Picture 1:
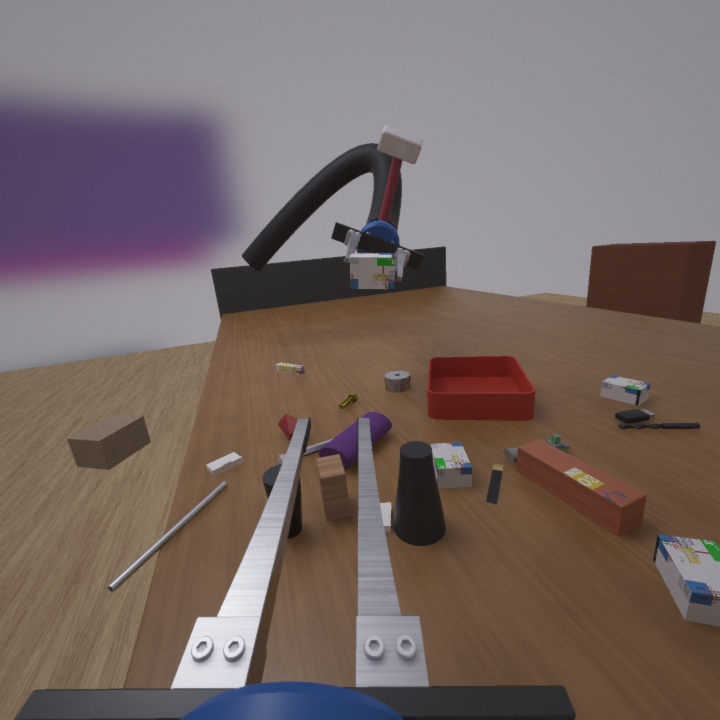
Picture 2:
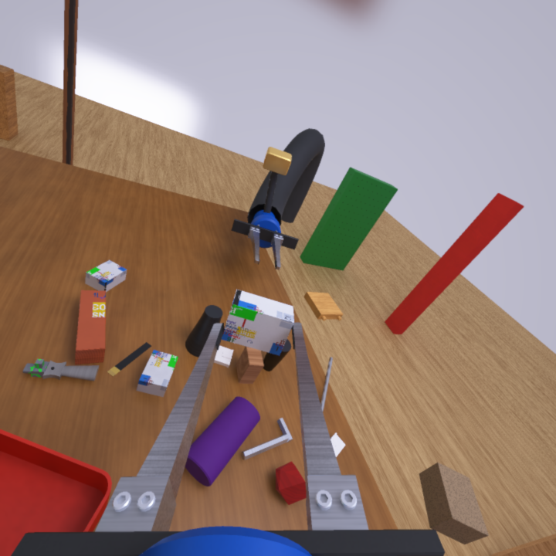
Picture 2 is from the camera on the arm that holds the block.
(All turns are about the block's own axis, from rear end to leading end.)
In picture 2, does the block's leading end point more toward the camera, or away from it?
away
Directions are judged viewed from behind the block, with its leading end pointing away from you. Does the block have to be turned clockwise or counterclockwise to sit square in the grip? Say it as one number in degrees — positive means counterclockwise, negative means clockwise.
20
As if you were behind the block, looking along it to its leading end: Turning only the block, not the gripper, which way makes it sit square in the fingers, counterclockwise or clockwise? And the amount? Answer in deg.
20 deg counterclockwise
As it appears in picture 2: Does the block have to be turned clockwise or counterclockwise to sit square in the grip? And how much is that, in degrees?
20 deg counterclockwise
